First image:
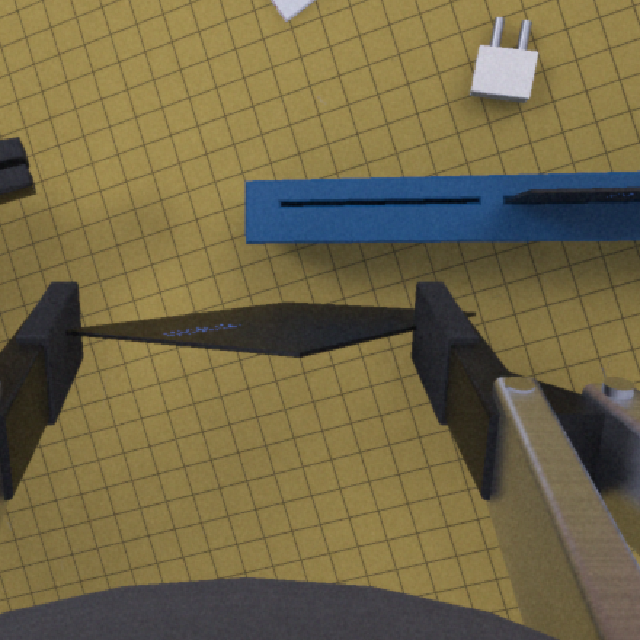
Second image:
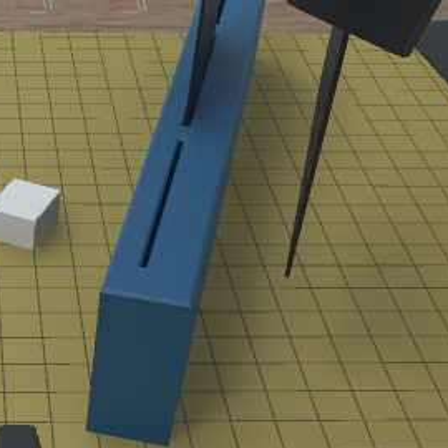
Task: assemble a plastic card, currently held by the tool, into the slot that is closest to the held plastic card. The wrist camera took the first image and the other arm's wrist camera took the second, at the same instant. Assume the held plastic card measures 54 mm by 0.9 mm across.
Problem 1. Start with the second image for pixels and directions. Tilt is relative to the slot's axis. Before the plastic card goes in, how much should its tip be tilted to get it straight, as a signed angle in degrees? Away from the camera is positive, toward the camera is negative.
-22°

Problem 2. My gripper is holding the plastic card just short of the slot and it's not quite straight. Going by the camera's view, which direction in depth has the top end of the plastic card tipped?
Toward the camera

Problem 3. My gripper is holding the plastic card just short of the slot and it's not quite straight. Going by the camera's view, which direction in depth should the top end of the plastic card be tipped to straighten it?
Away from the camera

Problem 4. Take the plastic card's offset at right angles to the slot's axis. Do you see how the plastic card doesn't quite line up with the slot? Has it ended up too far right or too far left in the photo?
It's ended up too far right.
